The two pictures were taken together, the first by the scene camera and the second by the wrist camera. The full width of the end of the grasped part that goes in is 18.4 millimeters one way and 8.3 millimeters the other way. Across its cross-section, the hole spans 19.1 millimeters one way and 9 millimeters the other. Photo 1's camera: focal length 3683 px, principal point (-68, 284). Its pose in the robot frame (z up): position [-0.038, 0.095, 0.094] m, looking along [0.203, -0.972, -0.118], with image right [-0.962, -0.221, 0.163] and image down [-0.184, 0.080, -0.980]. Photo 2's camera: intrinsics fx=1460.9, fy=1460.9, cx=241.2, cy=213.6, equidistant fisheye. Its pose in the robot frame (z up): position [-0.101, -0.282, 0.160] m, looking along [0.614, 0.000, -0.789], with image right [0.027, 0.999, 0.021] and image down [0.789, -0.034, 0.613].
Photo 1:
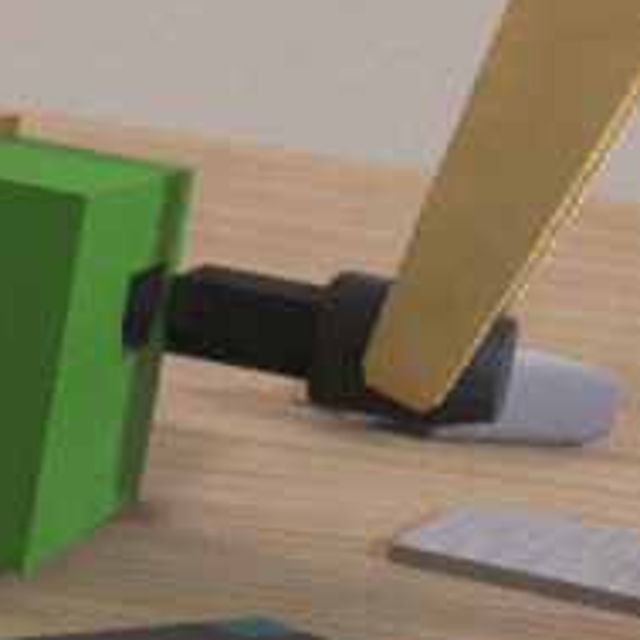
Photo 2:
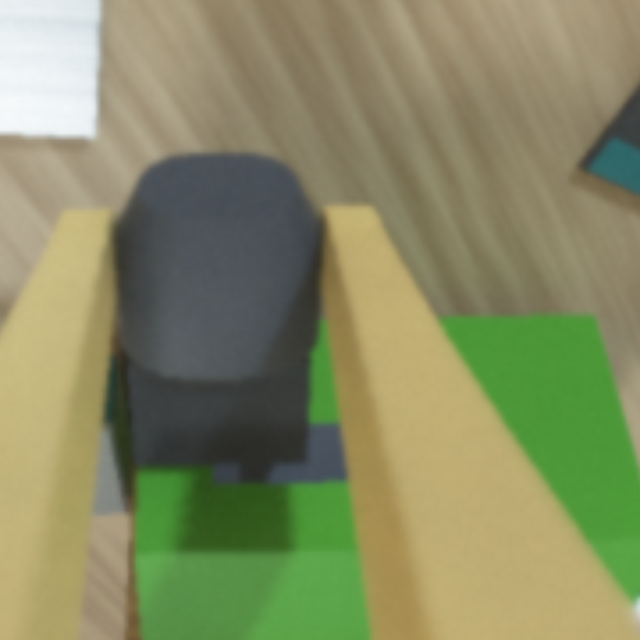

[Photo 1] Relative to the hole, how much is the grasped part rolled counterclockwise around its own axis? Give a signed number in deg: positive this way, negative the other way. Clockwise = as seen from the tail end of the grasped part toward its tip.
0
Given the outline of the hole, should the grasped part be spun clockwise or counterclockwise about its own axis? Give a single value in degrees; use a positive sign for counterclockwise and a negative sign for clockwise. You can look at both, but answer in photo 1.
0
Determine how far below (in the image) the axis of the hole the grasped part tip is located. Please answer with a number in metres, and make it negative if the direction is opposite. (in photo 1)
-0.001
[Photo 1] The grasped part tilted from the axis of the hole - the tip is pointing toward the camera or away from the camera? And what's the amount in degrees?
0 degrees
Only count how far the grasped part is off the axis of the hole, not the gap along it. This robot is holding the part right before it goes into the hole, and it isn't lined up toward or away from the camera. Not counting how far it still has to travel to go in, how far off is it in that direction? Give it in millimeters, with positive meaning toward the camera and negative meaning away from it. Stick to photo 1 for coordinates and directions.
-9 mm
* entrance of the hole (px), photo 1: (141, 311)
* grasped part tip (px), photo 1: (181, 308)
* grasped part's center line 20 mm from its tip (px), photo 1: (369, 344)
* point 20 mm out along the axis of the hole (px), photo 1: (332, 348)
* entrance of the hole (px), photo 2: (300, 452)
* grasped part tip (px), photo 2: (220, 438)
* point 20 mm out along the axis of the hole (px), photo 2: (306, 317)
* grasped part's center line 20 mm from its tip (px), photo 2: (219, 299)
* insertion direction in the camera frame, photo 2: [0.00, 0.79, 0.61]
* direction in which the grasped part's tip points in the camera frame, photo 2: [0.00, 0.79, 0.61]
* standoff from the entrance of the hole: 0.003 m
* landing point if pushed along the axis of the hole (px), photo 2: (220, 454)
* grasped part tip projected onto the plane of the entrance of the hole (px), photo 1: (157, 303)
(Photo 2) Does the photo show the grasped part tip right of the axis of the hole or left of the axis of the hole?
left
